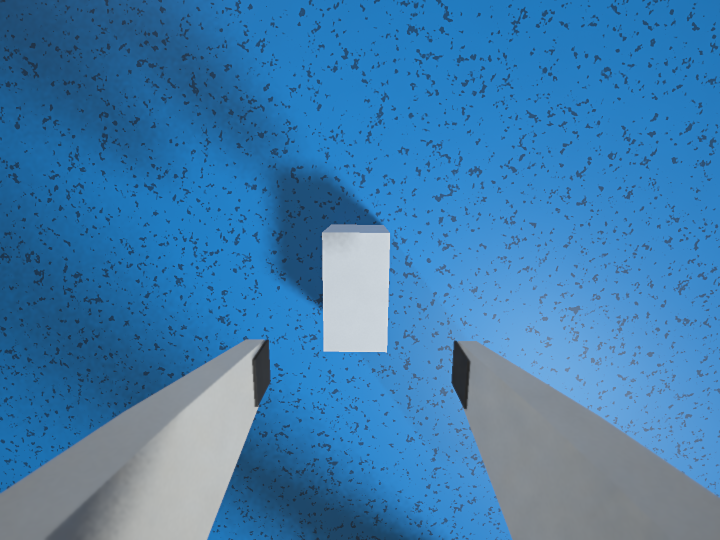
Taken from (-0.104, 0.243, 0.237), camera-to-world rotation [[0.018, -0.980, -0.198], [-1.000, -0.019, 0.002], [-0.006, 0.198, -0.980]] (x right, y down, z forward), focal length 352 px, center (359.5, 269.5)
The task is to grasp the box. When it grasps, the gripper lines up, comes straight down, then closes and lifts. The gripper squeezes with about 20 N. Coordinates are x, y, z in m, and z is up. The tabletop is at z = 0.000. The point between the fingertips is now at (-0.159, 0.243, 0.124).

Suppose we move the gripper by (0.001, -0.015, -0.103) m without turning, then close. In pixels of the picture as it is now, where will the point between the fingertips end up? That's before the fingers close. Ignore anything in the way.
(385, 286)

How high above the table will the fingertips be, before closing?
0.021 m

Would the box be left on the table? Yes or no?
Yes

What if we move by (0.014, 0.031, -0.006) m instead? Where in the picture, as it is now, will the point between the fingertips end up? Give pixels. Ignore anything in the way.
(274, 316)

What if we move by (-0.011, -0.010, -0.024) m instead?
(385, 359)

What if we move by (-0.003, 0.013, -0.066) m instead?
(336, 310)

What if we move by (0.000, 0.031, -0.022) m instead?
(284, 335)
